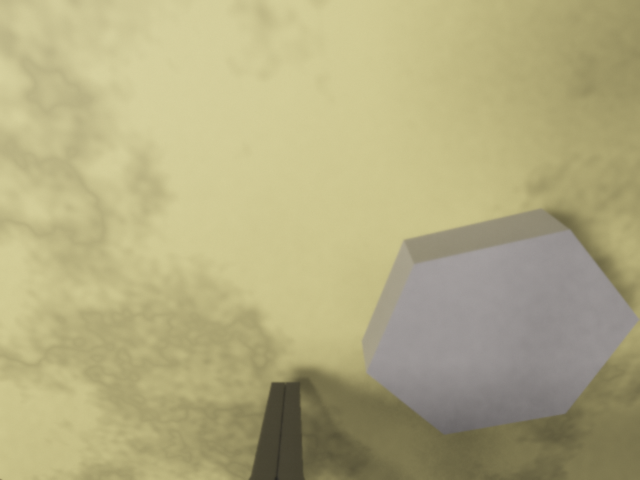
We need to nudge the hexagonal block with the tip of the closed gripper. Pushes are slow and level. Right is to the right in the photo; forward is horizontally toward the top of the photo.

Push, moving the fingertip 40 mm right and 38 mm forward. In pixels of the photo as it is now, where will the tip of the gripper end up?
(428, 291)

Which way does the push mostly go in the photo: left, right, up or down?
right

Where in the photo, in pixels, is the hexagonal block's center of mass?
(488, 331)

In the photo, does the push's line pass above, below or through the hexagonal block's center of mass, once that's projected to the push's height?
Above it

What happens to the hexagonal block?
It slides, and turns clockwise by about 25° (seen from above).

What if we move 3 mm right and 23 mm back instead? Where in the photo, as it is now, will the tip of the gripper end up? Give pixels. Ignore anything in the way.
(298, 445)
